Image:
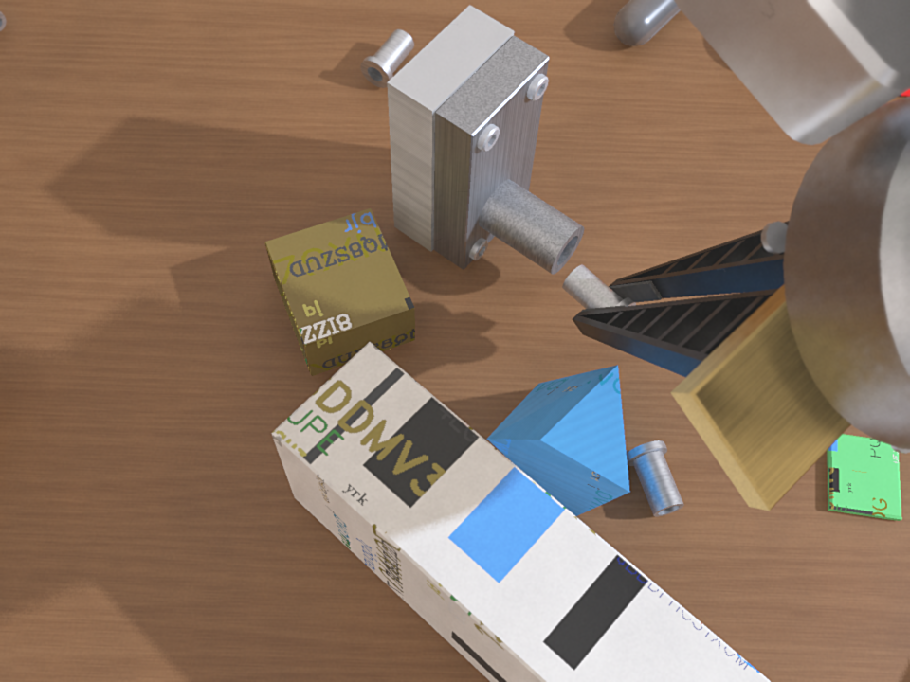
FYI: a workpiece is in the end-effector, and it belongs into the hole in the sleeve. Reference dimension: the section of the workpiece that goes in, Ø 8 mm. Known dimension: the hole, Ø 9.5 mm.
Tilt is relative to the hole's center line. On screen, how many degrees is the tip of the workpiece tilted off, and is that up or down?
7°, up
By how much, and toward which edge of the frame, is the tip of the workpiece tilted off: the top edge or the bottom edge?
7° toward the top edge
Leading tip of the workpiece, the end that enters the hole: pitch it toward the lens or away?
Toward the lens
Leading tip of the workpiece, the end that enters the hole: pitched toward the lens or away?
Away
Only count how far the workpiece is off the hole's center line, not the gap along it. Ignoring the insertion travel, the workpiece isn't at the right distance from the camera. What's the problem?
It's too close to the camera.
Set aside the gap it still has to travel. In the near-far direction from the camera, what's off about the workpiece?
It's too near the camera.
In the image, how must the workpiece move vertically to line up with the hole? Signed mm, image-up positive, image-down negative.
+5 mm
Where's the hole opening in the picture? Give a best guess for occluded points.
(567, 250)
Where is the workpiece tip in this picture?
(573, 276)
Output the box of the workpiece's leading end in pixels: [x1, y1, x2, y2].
[562, 264, 583, 288]
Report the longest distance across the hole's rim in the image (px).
35 px
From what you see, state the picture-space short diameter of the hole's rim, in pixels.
8 px
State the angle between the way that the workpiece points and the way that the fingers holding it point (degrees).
57 deg
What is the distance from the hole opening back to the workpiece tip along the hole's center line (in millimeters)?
7 mm
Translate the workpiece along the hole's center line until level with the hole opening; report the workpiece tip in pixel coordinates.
(549, 261)
